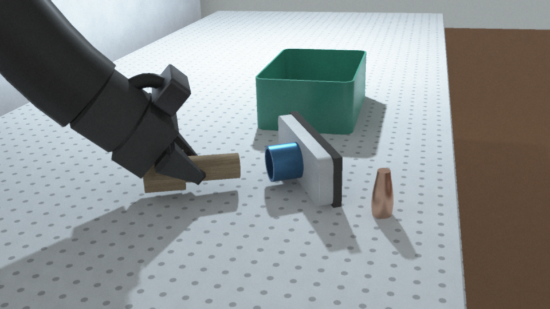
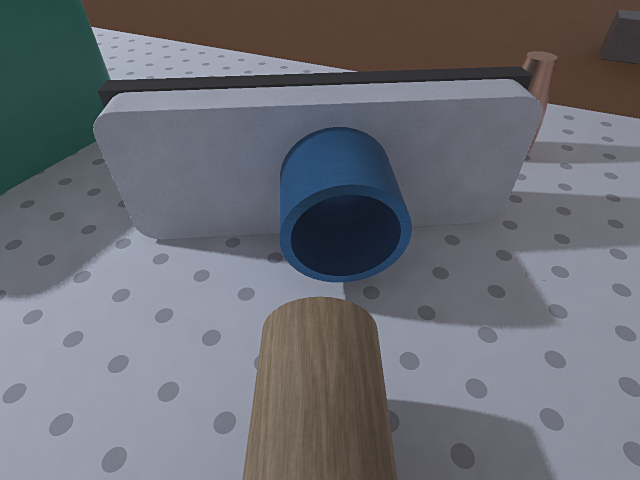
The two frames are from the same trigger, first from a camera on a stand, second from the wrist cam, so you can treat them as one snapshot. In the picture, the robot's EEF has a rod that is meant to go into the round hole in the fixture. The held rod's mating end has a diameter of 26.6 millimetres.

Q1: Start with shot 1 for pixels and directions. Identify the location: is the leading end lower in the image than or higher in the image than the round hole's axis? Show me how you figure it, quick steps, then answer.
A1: Leading end at [238, 165], round hole at [269, 164]
Gap along the axis ≈ 30.3 mm
Pushed straight in, it lands at [266, 161]
Its miss has a component of 2.8 px up in the image
Scale that way ≈ 0.96 px/mm
Offset = 2.8 / 0.96 = 2.9 mm
So: higher
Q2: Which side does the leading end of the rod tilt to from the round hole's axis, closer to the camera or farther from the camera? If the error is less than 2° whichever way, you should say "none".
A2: closer
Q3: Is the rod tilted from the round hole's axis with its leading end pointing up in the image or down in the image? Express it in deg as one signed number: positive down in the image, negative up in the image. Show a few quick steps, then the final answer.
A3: Leading end at [238, 165]
50 mm back along its center line: [190, 169]
If it were straight, that would be at [190, 172]
The difference has a component of 3.1 px up in the image
At about 0.98 px/mm, that's 3.1 / 0.98 = 3.2 mm
Its rear end leans asin(3.2 / 50) = 4° that way, so its leading end points down in the image
So: +4
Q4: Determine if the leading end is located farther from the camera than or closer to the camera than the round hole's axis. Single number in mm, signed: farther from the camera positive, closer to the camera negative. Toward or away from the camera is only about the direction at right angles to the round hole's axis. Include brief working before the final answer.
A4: Shot 1: leading end at [238, 165], round hole at [269, 164]
Shot 2: leading end at [320, 334], round hole at [345, 239]
Let g be the gap along the axis, d the offset away from shot 1's camera, and s the offset downward in shot 1
s ≈ -3.0 mm
In shot 1 it looks 31.6 mm out along the axis: 0.97 g + 0.22 d = 31.6
In shot 2 it looks -9.7 mm across the axis (right is positive): -0.96 d + 0.27 s = -9.7
Solving: g = 30.5 mm, d = 9.3 mm
So: +9.3
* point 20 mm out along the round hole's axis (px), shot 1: [250, 166]
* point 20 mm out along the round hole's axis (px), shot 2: [355, 293]
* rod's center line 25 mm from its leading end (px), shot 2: [320, 448]
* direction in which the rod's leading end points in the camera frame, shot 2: [0.00, -0.66, 0.75]
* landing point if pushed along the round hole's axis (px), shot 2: [312, 244]
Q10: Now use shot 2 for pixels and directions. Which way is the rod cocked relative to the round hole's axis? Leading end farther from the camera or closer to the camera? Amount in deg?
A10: farther, 3°
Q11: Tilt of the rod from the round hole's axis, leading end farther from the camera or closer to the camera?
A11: farther
